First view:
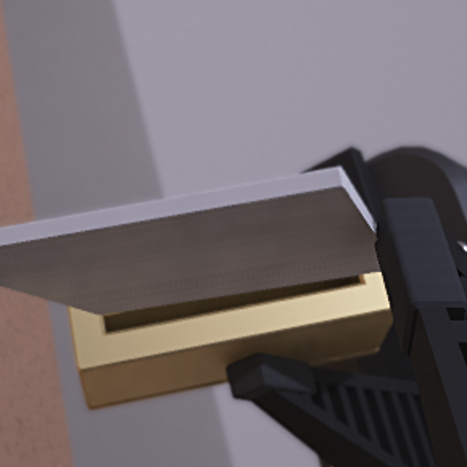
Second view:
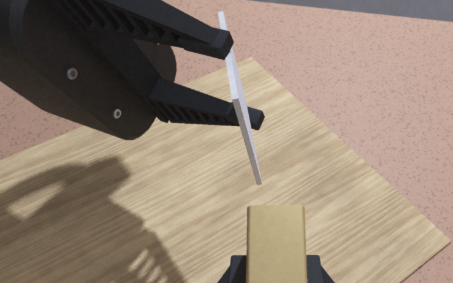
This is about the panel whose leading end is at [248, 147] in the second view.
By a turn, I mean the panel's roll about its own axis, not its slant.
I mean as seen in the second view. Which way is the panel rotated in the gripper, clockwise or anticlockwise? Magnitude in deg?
6° clockwise
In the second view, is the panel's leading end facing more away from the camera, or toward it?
toward
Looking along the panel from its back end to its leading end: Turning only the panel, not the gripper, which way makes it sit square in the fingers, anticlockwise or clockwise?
clockwise
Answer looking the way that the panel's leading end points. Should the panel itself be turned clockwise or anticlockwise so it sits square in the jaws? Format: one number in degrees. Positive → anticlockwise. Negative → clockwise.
-6
